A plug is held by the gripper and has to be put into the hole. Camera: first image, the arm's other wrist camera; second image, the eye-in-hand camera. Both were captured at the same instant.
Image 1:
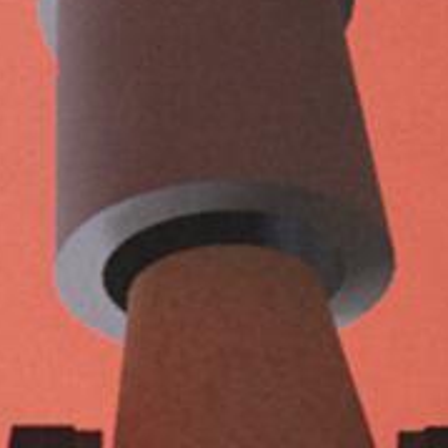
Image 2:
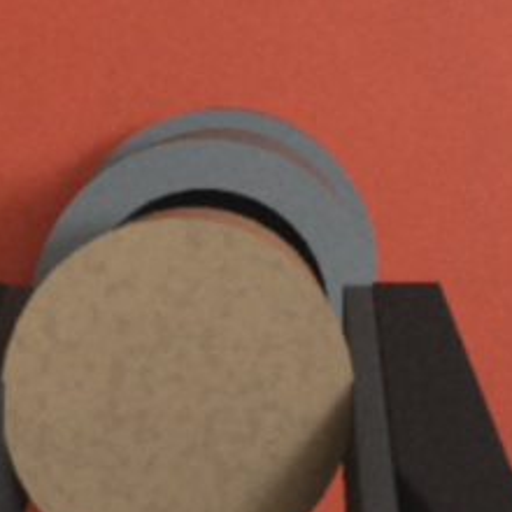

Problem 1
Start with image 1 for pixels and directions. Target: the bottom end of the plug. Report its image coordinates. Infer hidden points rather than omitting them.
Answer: [225, 296]
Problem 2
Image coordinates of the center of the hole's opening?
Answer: [223, 277]
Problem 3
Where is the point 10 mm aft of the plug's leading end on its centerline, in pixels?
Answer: [237, 414]
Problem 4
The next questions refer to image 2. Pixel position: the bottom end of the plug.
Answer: [203, 317]
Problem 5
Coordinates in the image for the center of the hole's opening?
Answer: [204, 313]
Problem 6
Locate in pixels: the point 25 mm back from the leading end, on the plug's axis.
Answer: [182, 381]
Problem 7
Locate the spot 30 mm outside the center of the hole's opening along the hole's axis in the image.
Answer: [178, 392]
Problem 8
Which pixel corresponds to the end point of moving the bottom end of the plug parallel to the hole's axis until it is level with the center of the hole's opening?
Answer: [204, 313]
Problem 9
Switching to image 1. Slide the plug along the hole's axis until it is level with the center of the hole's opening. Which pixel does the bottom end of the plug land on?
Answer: [223, 277]
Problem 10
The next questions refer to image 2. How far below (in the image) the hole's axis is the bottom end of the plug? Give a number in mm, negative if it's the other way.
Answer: 0
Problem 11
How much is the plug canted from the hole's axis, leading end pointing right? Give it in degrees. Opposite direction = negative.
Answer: 0
